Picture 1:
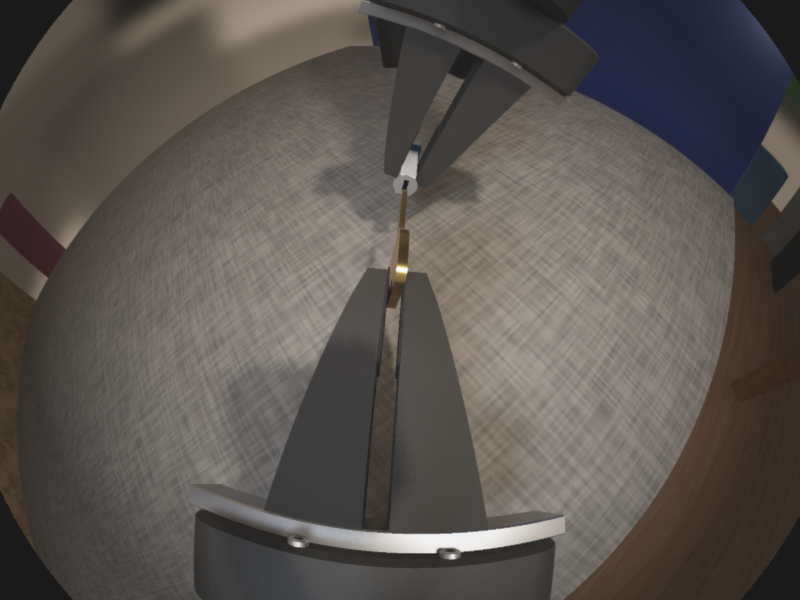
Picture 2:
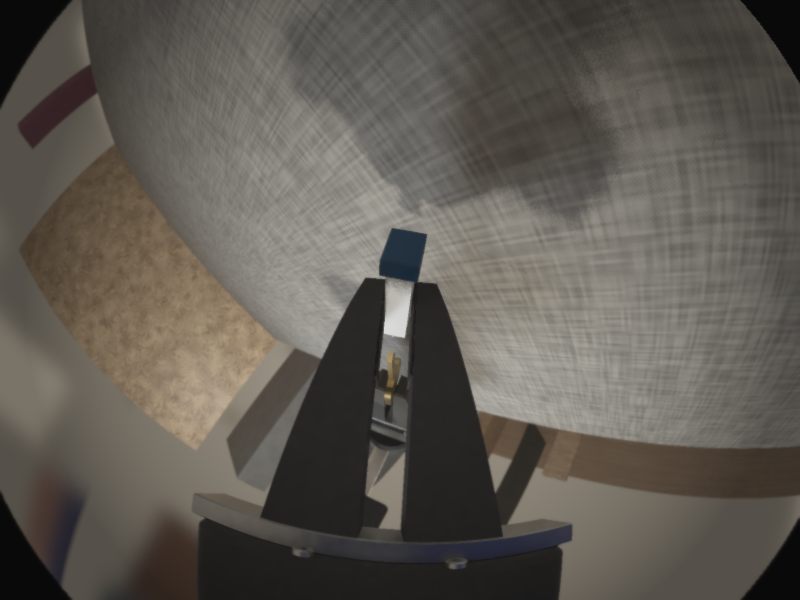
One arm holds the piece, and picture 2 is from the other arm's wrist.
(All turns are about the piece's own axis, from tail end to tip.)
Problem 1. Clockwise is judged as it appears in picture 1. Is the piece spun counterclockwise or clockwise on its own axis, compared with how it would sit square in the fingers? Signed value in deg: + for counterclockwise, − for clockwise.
-7.0
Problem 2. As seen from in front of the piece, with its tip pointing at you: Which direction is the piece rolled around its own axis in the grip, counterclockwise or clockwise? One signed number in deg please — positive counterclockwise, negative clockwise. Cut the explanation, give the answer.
7.0
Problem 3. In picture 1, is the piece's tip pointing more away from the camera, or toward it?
Away
